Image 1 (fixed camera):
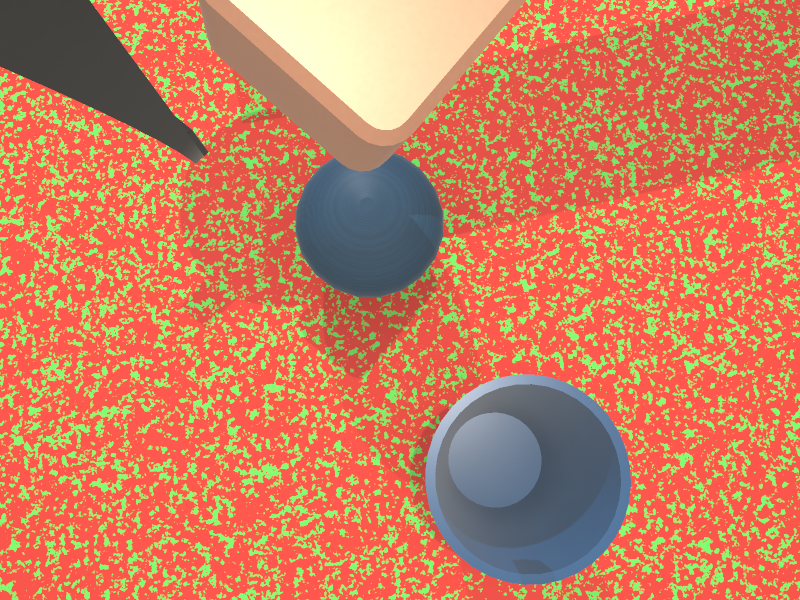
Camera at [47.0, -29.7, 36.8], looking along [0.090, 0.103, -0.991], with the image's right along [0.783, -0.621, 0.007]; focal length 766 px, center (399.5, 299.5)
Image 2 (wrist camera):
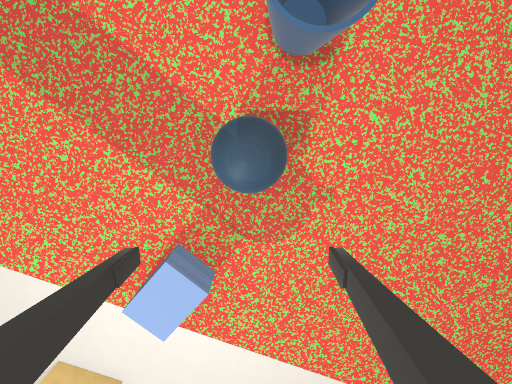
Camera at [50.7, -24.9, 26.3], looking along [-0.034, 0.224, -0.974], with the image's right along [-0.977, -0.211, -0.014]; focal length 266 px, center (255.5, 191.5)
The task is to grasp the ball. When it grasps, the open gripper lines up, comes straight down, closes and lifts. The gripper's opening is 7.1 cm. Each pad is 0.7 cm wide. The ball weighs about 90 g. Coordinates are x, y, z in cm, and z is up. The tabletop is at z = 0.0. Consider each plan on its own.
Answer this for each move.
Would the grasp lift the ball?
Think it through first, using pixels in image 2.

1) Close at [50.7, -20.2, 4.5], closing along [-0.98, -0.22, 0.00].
Open fingertips: [205, 186] and [290, 186]
Their height above the table: 4.5 cm
Way in: clear.
The fingers overlap it by 1.3 cm from their tips.
They meet a corner or a slope.
That's too steep for friction to hold.
Answer: No

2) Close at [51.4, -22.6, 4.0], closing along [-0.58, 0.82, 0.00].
Open fingertips: [227, 116] and [261, 194]
Their height above the table: 4.0 cm
Way in: clear.
The fingers overlap it by 2.6 cm from their tips.
Width at the pads: 6.3 cm
Once gripped, the pads press on it about 10° from head-on.
Weight: about 90 g
Center of mass: [249, 155], 0.3 cm horizontally from the middle of where it's gripped
The pads can hold that.
Answer: Yes
